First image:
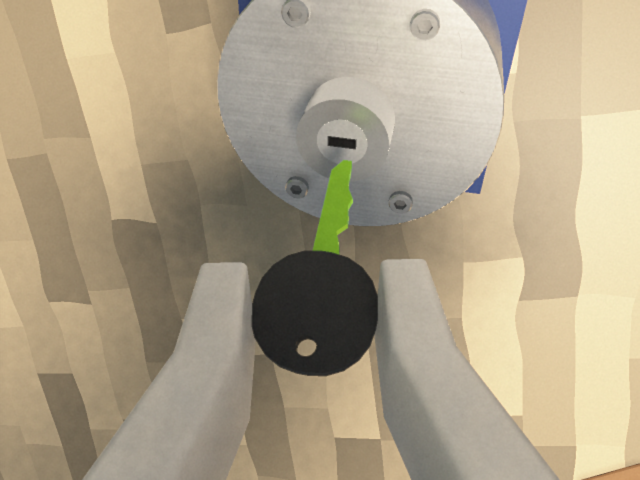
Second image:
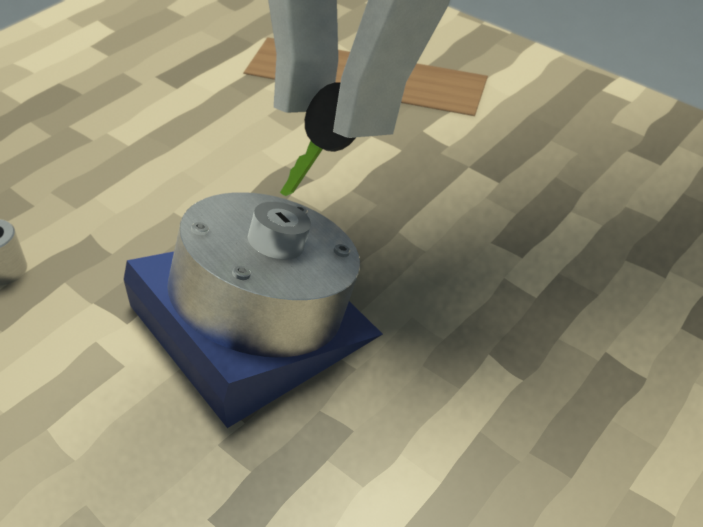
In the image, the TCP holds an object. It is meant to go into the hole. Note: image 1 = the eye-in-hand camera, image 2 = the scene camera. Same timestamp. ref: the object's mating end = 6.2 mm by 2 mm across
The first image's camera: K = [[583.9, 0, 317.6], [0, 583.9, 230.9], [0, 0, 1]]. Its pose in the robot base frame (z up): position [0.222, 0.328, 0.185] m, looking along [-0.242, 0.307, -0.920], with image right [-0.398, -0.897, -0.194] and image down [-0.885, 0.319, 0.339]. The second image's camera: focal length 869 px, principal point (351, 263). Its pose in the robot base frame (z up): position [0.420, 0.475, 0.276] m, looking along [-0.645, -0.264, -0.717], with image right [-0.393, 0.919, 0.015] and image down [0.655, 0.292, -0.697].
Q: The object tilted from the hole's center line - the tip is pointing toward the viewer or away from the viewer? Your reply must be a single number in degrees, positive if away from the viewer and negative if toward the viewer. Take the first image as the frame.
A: -24

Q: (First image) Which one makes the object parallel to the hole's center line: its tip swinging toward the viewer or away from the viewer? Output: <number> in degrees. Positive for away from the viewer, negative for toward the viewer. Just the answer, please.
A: 24

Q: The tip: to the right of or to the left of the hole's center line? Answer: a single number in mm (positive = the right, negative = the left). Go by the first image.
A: 2.8

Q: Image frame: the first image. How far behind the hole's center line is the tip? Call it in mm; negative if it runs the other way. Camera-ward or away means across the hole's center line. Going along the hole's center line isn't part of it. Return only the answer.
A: -1.1
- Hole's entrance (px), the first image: (341, 142)
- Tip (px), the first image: (347, 162)
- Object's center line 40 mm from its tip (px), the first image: (309, 334)
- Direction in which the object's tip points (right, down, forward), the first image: [0.21, -0.89, 0.41]
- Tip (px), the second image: (282, 194)
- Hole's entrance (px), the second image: (282, 217)
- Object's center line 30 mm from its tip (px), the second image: (327, 128)
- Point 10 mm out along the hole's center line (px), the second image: (289, 195)
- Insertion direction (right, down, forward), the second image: [-0.28, 0.80, 0.53]
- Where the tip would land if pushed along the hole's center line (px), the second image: (277, 213)
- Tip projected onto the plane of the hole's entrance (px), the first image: (354, 142)
